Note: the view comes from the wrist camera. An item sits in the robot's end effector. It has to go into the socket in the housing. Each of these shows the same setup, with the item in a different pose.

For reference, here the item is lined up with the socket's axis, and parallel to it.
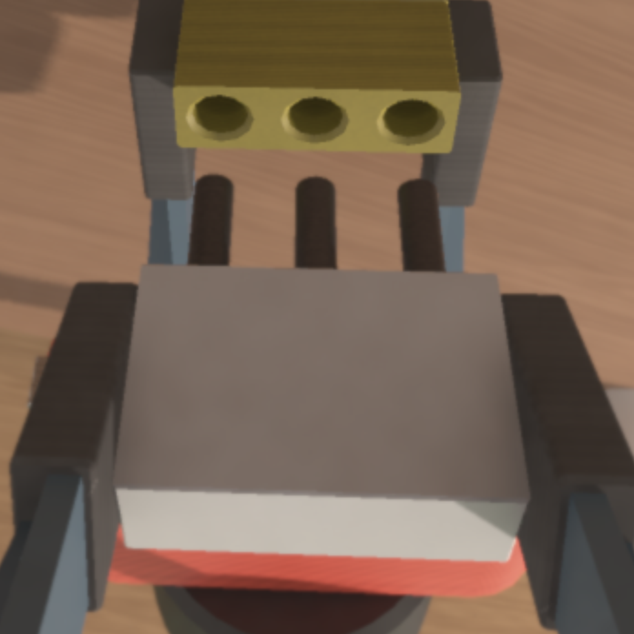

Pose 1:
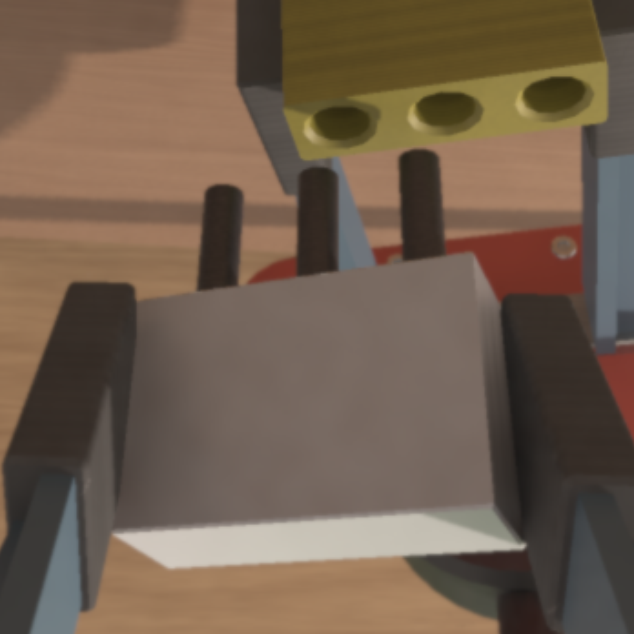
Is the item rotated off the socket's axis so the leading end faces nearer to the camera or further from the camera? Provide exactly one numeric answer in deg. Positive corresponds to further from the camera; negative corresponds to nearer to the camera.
0
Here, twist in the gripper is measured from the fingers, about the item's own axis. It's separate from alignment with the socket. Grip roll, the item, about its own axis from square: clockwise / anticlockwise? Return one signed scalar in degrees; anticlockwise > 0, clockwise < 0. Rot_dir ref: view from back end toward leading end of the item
22
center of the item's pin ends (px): x=318, y=177
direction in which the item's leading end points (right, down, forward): [0.05, -0.78, 0.62]

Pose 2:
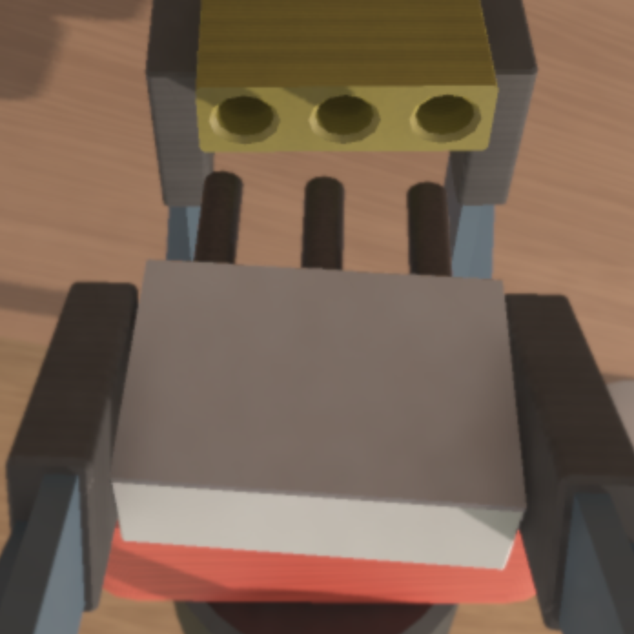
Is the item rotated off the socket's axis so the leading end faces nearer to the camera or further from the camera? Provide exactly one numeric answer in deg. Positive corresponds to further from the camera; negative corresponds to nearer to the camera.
0
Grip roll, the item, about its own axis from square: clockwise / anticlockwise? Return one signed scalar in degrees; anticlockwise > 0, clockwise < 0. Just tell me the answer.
0
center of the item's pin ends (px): x=324, y=188
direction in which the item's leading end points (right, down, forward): [0.08, -0.69, 0.72]
